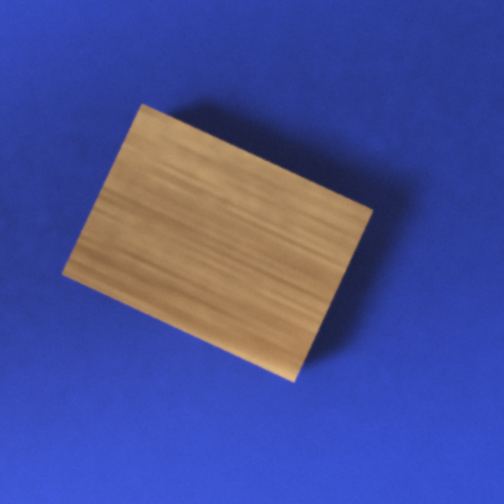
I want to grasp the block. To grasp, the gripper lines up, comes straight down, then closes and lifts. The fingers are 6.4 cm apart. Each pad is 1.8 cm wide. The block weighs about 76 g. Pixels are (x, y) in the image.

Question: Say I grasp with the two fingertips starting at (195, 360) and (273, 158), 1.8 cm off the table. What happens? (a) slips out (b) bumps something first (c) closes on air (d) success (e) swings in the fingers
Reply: d
